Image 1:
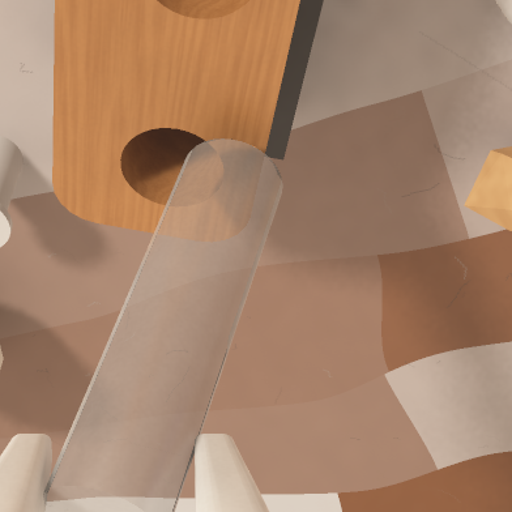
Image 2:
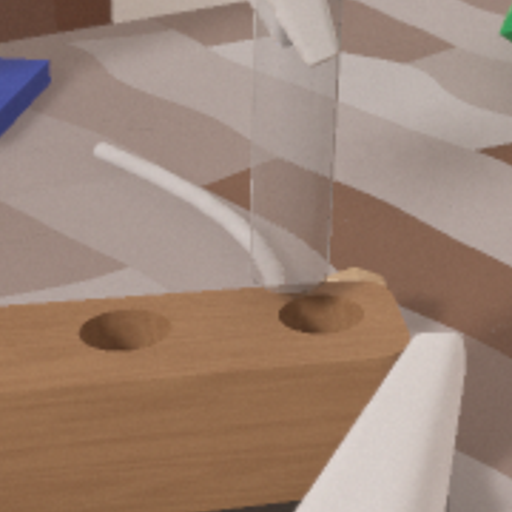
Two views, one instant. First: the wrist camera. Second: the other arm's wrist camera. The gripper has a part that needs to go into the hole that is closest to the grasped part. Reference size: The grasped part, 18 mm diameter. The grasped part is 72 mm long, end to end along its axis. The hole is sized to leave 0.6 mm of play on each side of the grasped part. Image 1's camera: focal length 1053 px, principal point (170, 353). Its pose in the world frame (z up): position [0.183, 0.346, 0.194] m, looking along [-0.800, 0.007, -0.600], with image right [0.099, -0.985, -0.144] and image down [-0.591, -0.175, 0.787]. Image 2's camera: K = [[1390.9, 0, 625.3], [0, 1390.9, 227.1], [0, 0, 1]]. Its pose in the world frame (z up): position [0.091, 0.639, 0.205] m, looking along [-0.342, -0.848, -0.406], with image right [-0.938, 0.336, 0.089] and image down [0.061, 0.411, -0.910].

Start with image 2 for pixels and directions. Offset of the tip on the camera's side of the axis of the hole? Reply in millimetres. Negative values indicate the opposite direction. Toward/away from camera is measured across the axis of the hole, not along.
-10.4
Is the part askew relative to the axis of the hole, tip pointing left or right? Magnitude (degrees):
left, 2°
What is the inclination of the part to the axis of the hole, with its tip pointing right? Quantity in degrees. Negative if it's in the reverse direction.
-2
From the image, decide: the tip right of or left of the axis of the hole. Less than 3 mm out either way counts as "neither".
left
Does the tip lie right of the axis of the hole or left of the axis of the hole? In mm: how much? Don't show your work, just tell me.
left, 7.2 mm
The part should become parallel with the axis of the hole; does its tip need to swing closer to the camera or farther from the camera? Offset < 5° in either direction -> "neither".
closer
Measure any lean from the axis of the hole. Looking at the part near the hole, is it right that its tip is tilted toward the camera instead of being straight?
No
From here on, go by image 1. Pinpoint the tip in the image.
(234, 175)
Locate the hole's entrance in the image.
(171, 168)
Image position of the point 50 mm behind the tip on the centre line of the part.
(149, 398)
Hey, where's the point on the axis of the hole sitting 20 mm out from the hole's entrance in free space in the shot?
(155, 248)
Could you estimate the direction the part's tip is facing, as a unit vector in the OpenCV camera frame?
[0.29, -0.76, 0.58]
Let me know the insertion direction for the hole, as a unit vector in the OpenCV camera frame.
[0.14, -0.79, 0.60]
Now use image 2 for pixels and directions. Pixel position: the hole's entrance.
(321, 313)
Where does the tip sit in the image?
(289, 274)
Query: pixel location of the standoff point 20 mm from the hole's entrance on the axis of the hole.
(321, 234)
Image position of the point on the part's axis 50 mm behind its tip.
(295, 83)
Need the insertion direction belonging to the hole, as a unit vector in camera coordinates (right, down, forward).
[-0.09, 0.91, 0.41]
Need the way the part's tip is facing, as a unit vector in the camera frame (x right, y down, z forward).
[-0.15, 0.84, 0.52]
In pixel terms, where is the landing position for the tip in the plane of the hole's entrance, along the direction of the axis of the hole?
(289, 293)
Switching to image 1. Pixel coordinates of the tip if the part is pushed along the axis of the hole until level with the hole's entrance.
(237, 156)
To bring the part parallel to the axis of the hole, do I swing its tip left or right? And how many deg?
left, 8°
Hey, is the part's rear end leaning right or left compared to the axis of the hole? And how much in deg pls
left, 8°
